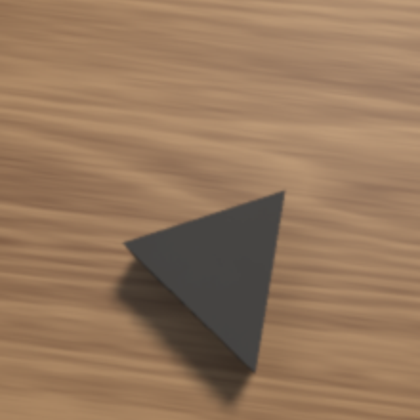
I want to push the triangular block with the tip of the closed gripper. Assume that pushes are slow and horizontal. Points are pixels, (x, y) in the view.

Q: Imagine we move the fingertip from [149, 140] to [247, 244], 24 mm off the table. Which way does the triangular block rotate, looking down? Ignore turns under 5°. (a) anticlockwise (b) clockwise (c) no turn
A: b
